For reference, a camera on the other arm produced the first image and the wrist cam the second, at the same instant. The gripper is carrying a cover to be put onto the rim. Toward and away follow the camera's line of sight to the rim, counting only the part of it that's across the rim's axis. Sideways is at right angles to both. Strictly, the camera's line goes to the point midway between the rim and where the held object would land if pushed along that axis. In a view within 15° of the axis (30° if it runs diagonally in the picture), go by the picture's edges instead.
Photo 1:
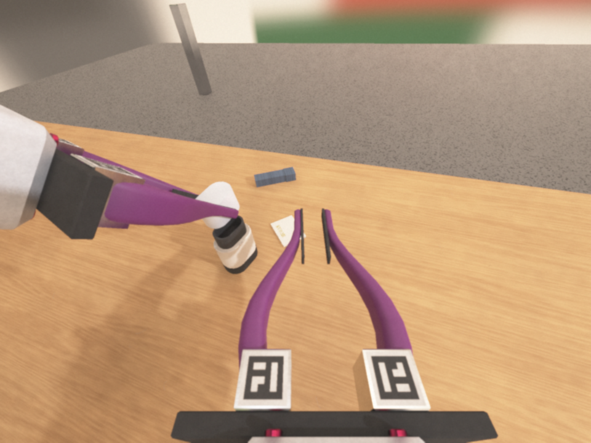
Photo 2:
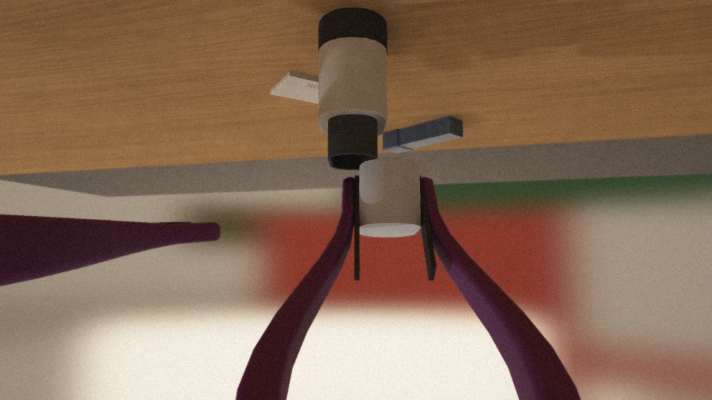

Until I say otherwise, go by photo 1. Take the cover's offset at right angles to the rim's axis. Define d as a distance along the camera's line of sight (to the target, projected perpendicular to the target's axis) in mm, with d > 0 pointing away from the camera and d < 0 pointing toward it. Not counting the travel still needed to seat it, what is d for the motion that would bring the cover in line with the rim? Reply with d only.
-14.0
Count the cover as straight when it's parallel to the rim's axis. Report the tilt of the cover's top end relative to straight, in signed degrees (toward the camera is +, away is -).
+3°
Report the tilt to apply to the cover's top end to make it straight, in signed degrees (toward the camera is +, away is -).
-3°
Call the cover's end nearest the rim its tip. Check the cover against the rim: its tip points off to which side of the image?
Right
